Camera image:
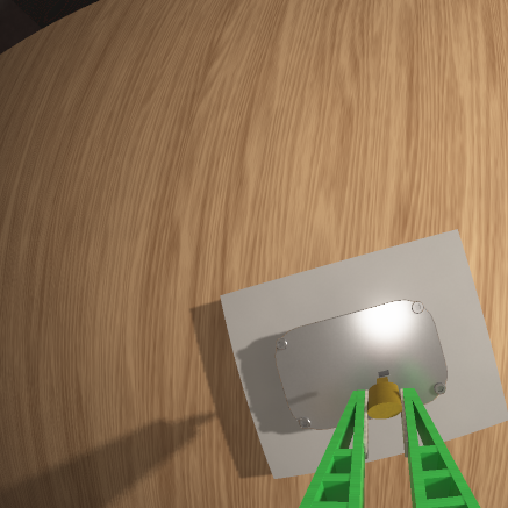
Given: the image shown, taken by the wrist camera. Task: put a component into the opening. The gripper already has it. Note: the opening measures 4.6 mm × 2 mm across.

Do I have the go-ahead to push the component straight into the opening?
Not yet. Swing the component's rear end 6 degrees toward the top of the picture, pivoting on its tip. Roll it 6 degrees counterclockwise, as seen from its rear end. Move the component 1.1 mm toward the bottom of the picture. Then slide it straight in.

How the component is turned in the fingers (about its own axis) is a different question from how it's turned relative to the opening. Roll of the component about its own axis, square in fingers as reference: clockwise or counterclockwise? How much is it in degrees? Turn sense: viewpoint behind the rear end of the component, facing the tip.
Can't tell exactly from this view: somewhere between 16 degrees clockwise and 13 degrees counterclockwise. I'd look again from closer, or from another side.
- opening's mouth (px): (383,373)
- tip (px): (382,379)
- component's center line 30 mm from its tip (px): (384,407)

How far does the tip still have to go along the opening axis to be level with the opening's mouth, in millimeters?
Hard to tell from nearly end-on: probably 7 to 24 mm. A side view would help.
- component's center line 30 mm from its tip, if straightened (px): (381,397)
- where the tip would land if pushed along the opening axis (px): (382,371)
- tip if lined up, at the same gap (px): (383,382)
